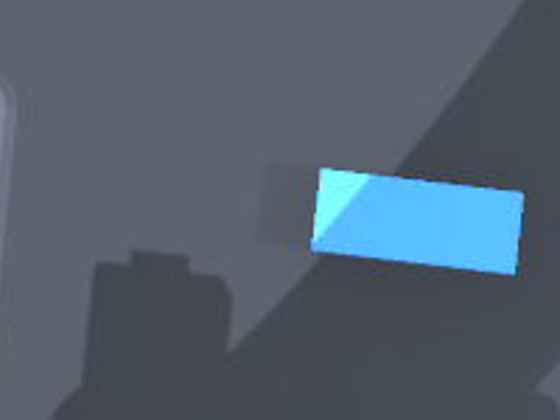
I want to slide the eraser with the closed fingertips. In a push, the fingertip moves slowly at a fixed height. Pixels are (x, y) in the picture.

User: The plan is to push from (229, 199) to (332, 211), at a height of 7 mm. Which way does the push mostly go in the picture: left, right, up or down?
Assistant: right

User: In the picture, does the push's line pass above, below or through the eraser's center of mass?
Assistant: Through it

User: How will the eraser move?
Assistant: It slides along with almost no turn.
